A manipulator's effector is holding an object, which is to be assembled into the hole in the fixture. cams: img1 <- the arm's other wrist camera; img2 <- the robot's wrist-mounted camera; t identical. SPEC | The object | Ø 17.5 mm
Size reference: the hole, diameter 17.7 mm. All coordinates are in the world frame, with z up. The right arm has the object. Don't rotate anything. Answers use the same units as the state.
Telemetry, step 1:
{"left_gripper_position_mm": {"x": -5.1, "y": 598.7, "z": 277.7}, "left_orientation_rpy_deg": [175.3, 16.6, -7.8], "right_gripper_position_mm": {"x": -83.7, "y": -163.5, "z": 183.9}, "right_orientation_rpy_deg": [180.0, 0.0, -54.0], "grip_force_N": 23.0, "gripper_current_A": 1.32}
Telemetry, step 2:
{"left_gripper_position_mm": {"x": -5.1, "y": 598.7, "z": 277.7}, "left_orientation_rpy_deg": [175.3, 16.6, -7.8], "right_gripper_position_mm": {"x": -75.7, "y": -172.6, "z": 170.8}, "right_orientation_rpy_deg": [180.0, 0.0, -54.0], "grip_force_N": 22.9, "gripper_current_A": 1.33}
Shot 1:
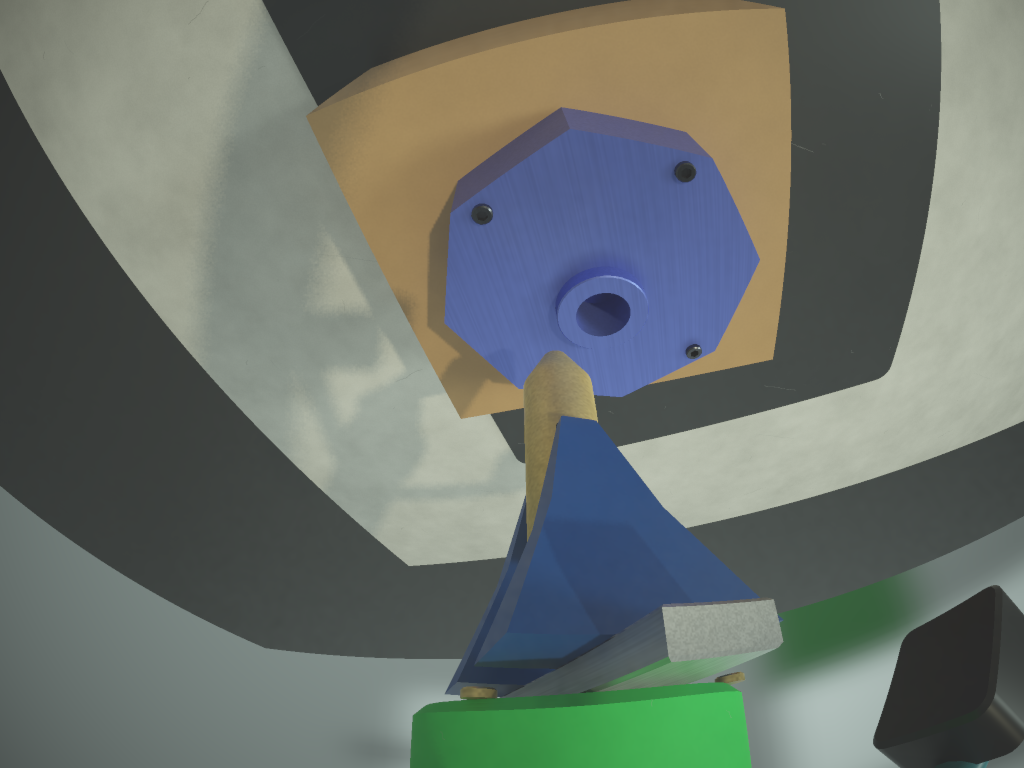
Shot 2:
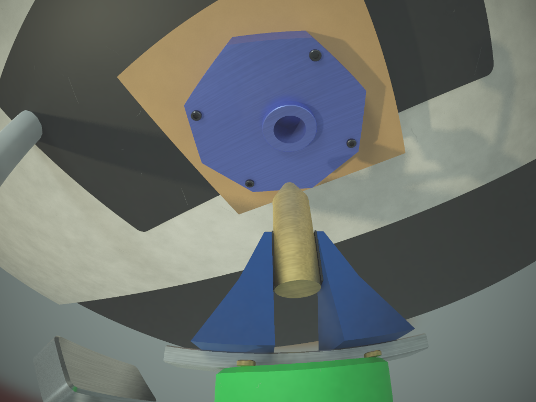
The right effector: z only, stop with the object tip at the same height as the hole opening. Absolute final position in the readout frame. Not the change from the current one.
{"x": -75.7, "y": -172.6, "z": 145.2}
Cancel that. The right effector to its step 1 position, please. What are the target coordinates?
{"x": -83.7, "y": -163.5, "z": 183.9}
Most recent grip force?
22.9 N
